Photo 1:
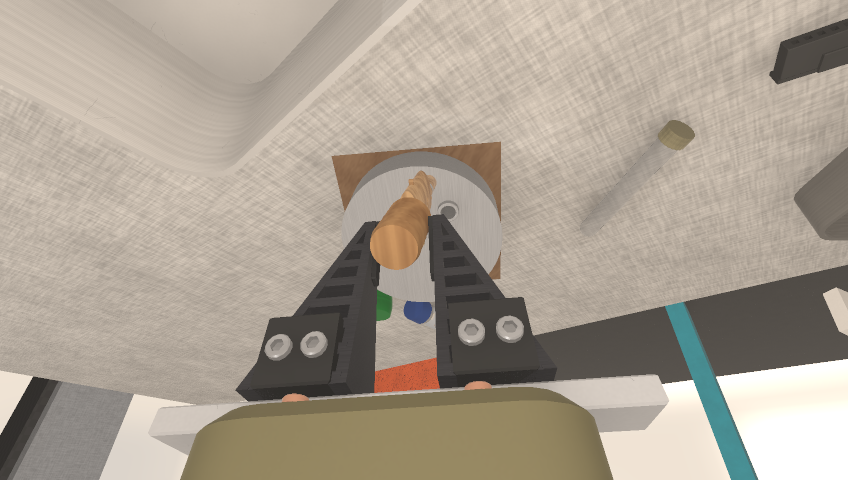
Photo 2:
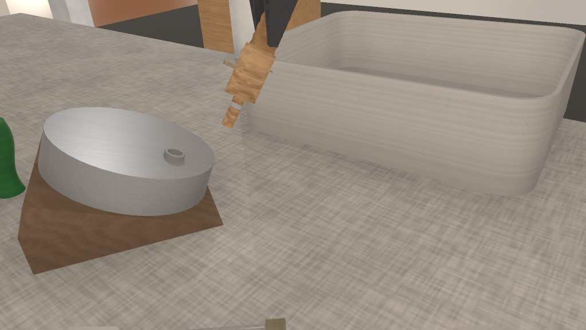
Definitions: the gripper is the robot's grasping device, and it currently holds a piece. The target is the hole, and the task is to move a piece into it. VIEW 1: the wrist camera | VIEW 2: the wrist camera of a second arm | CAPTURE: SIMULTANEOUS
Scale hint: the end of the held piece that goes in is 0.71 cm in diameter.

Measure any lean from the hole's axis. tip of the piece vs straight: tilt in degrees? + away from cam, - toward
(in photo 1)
+9°

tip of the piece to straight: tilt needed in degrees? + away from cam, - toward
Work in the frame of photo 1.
-9°

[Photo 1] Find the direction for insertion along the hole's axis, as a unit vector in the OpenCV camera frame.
[0.05, -0.53, 0.85]

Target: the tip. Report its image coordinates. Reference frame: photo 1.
(429, 182)

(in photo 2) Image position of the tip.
(226, 125)

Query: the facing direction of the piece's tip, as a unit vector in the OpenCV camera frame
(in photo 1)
[0.16, -0.38, 0.91]

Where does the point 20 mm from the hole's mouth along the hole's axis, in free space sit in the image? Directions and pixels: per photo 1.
(448, 232)

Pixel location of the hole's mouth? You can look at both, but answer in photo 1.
(448, 212)

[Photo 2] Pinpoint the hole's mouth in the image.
(175, 152)

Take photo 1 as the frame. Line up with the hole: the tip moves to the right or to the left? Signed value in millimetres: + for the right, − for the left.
10

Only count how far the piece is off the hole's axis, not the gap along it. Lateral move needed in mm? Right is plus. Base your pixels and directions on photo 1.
10 mm

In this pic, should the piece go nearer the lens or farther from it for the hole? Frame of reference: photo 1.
Farther

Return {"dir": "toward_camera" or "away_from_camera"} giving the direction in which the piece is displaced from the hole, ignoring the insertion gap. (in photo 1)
{"dir": "toward_camera"}

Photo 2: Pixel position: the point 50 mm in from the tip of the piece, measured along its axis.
(263, 45)

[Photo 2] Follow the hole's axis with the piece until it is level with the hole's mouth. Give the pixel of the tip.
(218, 153)

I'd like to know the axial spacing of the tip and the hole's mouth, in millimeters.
18 mm

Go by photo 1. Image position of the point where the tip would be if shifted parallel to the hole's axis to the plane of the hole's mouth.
(430, 167)

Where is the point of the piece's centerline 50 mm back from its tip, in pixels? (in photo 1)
(408, 221)
